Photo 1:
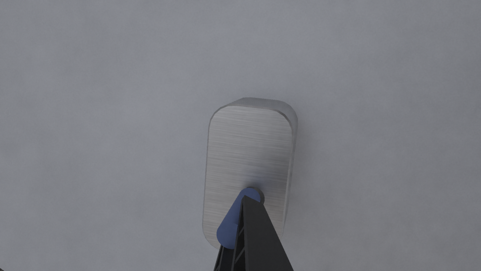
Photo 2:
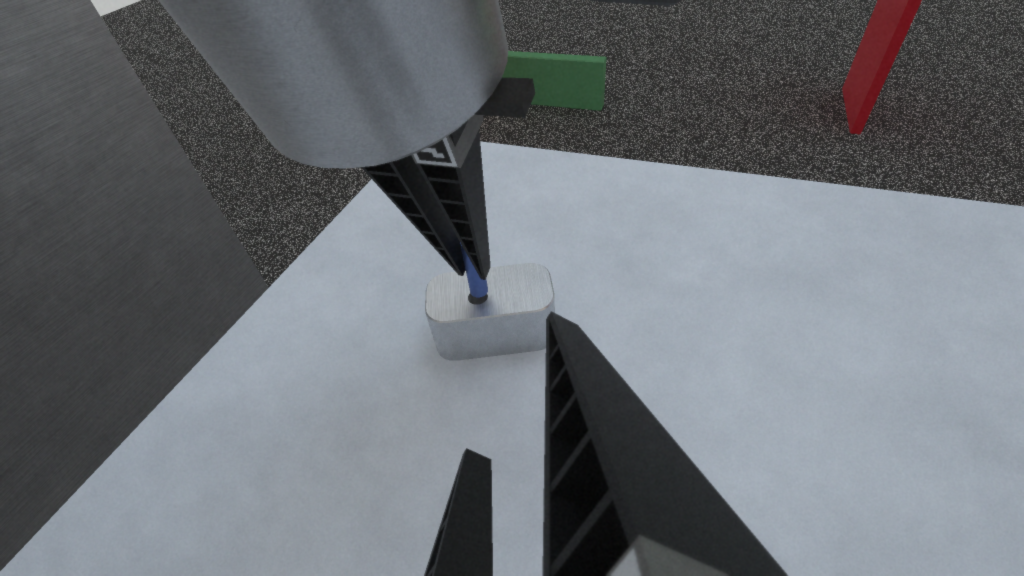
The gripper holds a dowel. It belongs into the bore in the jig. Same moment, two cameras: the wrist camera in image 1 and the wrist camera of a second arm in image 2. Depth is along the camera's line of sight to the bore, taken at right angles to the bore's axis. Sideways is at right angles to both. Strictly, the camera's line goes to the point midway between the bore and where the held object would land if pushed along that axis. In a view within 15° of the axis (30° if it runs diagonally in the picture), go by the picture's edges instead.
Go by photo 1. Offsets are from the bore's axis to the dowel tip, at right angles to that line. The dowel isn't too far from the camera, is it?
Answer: No, it isn't.
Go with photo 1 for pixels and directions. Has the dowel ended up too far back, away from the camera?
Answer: No
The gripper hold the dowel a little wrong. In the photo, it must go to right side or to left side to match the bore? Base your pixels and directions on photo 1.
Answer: Right side
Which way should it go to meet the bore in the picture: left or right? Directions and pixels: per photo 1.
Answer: Right
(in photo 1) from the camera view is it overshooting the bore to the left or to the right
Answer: to the left
